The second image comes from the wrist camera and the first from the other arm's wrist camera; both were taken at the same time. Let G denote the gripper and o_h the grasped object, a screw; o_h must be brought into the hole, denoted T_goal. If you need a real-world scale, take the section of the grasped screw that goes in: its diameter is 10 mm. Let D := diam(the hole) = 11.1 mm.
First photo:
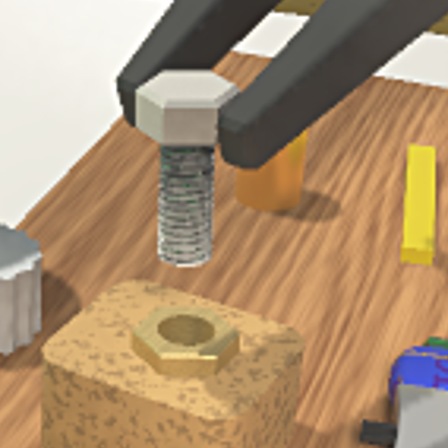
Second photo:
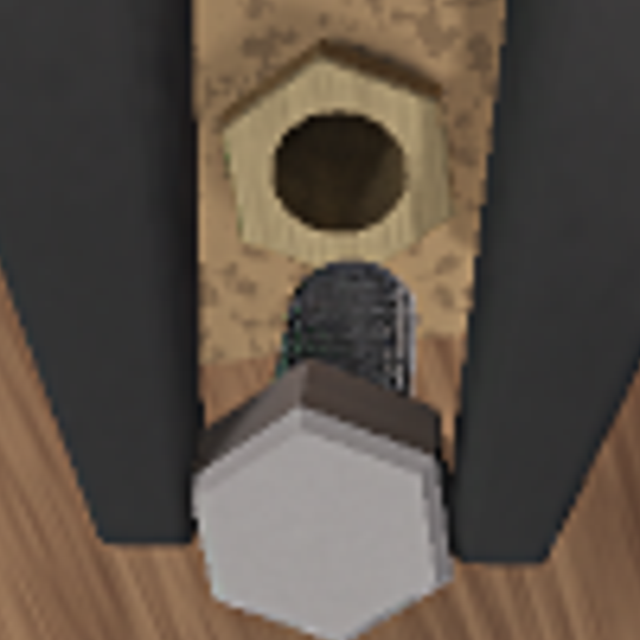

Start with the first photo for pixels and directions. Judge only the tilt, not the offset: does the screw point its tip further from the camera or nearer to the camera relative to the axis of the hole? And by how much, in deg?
Nearer, 1.2°
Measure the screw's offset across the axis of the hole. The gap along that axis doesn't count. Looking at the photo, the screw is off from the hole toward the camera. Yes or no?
Yes
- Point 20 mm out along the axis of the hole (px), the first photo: [193, 236]
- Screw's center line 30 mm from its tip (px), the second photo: [323, 518]
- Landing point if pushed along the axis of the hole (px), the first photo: [178, 342]
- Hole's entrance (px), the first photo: [186, 330]
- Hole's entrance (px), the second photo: [339, 173]
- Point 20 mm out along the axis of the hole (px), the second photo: [334, 272]
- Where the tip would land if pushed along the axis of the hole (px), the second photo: [356, 221]
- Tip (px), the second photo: [353, 315]
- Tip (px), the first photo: [184, 255]
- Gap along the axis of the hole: 18 mm
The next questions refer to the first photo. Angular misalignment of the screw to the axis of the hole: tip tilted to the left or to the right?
Right
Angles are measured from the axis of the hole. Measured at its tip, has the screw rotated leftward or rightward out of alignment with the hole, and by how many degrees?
Rightward, 2.6°
